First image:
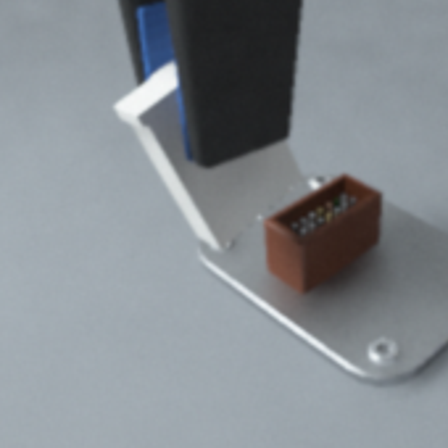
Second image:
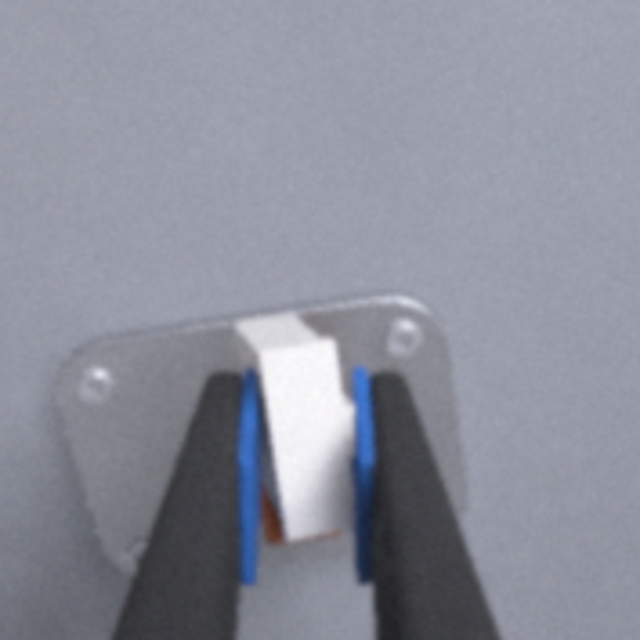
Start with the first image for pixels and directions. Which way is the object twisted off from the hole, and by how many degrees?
Clockwise, 3°

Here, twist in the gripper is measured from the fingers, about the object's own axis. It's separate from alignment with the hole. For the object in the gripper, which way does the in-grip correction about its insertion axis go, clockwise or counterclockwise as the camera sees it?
clockwise

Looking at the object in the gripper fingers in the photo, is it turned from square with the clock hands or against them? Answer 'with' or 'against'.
against

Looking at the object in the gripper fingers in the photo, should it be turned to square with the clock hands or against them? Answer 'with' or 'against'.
with

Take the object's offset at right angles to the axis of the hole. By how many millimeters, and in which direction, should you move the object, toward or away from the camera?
9.4 mm away from the camera

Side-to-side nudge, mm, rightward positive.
11.7 mm

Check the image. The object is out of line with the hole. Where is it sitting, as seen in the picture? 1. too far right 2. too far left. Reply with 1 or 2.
2

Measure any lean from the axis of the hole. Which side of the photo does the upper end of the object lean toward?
The left.

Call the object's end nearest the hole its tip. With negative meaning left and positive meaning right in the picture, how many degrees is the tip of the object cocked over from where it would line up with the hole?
20°

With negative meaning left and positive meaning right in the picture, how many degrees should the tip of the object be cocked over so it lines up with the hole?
-20°
